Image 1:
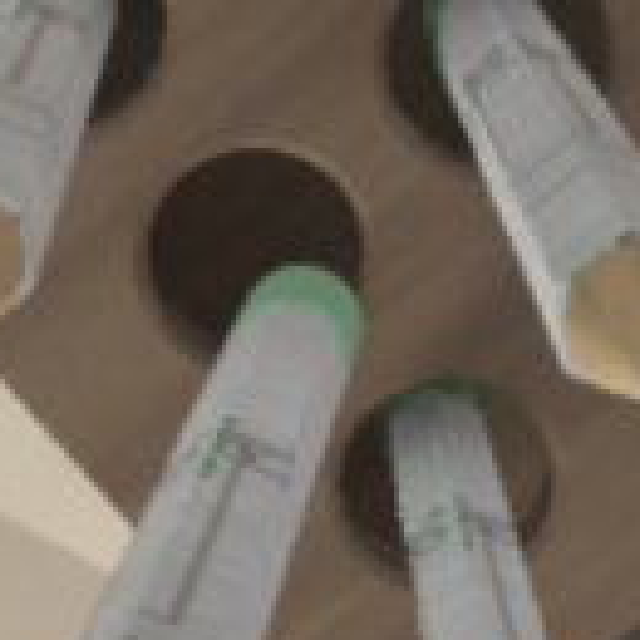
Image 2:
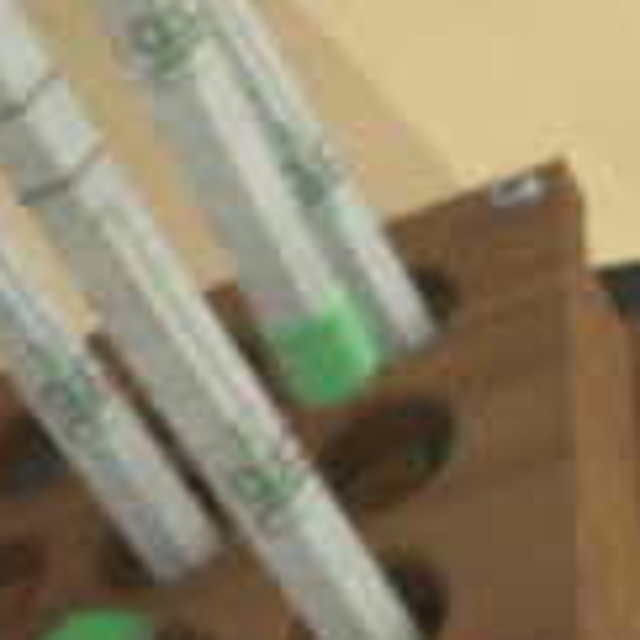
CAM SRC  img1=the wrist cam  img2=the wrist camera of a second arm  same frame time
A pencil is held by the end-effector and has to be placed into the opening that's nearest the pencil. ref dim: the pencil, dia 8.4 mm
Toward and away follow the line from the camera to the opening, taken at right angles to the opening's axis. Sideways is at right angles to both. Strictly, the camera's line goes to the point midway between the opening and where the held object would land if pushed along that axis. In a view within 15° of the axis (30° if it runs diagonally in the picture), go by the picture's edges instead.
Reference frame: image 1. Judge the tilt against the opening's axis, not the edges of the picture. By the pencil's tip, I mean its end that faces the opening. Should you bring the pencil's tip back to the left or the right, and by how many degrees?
The left, 7°
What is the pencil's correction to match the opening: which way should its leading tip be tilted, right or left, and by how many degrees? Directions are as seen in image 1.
Left, 7 degrees
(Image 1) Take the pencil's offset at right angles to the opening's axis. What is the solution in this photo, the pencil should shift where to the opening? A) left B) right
A
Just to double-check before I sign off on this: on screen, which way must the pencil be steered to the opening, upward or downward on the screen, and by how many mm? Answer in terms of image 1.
Upward, 2.9 mm
